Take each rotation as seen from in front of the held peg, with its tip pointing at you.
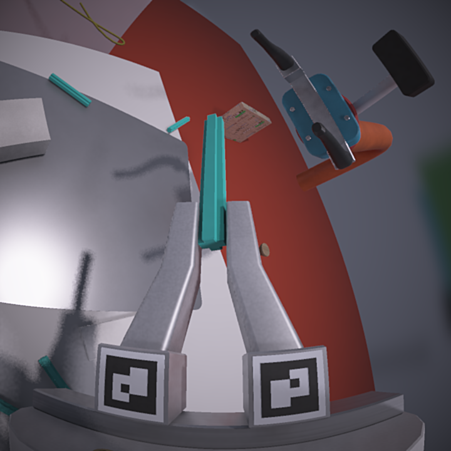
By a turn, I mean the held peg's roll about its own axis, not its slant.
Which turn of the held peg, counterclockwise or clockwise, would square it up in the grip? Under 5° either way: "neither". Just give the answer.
counterclockwise

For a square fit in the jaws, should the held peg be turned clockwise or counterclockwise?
counterclockwise
